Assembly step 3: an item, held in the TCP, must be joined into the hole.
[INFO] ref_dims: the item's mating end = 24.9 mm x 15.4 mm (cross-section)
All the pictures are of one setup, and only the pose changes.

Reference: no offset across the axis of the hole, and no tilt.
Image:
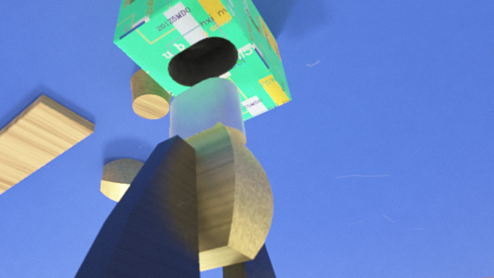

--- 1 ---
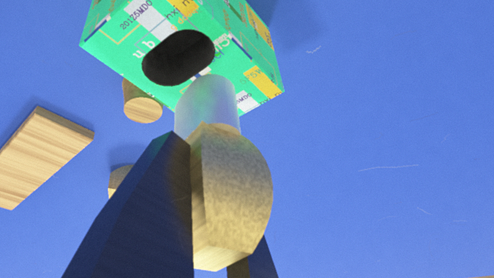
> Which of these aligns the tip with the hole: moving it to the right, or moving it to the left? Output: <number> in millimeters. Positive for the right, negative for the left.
-9
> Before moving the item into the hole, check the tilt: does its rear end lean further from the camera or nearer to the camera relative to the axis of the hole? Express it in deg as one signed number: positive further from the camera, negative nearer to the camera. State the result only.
0
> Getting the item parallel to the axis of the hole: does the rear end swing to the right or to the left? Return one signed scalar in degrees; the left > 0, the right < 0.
0
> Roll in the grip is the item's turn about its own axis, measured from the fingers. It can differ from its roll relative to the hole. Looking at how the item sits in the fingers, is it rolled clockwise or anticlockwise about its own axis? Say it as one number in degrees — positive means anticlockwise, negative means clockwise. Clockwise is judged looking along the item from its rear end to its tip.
25
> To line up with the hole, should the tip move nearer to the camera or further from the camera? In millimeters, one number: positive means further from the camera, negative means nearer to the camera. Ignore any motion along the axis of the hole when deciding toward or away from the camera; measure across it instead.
-7
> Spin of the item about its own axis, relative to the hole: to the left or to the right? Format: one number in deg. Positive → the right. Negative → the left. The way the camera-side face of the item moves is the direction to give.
-19
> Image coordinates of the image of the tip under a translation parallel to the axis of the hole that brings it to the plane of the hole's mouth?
(202, 75)
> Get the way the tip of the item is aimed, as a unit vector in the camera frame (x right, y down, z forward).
[-0.02, -0.80, 0.61]
